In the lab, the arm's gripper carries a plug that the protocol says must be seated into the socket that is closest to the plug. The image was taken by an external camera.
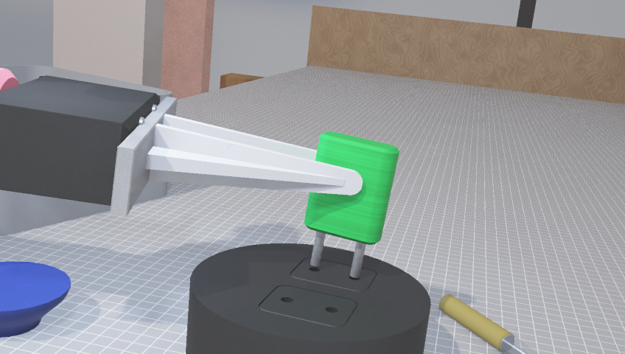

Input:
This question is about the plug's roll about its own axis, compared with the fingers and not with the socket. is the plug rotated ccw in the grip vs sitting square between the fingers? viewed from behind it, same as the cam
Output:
no
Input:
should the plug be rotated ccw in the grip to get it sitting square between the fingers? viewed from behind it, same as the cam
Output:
yes
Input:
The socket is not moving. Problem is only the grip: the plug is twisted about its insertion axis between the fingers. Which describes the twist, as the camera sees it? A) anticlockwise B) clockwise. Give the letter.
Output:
B
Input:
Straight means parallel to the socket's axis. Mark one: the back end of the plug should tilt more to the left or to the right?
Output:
left
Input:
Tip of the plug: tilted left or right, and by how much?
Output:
Left by 4°
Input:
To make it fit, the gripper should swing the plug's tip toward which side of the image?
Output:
Right
